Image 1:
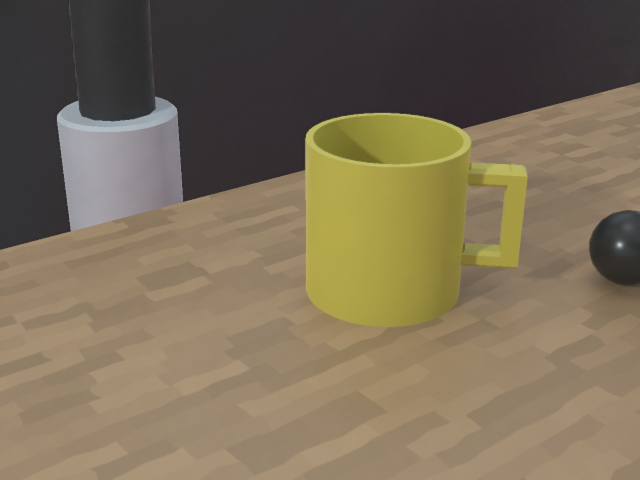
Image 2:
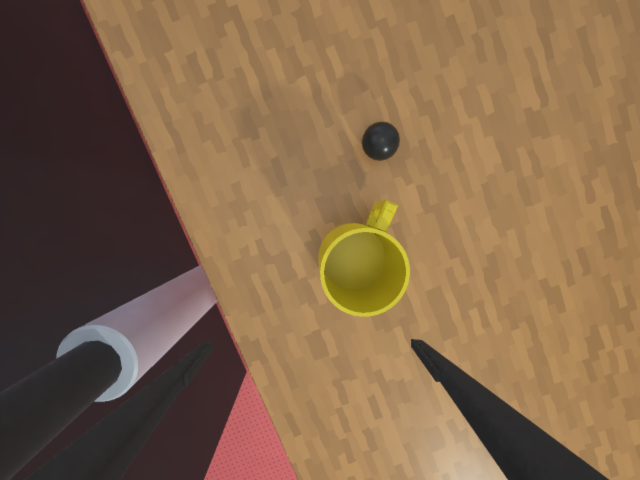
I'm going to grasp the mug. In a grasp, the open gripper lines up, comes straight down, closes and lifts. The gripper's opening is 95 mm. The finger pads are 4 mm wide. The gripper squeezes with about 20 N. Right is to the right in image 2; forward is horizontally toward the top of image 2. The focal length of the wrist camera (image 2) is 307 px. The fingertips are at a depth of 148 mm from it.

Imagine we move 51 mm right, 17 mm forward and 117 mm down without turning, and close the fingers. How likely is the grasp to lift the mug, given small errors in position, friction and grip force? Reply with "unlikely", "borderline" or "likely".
unlikely

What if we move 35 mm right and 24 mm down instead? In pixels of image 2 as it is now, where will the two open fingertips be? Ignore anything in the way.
(289, 325) and (457, 323)

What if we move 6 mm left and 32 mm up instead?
(170, 384) and (422, 380)
